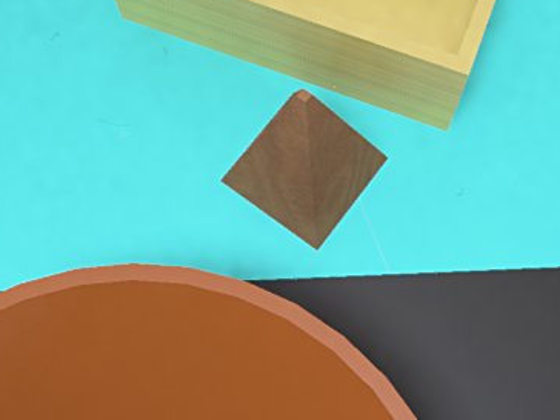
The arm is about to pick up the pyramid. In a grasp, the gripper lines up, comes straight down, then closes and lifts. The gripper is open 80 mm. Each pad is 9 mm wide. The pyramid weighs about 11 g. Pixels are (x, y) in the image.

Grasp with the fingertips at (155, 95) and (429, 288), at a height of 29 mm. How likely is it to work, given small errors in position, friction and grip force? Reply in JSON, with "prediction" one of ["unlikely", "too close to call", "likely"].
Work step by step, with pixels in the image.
Way in: clear.
Between the pads: nothing. They close 4 mm to the side of it.
Answer: {"prediction": "unlikely"}
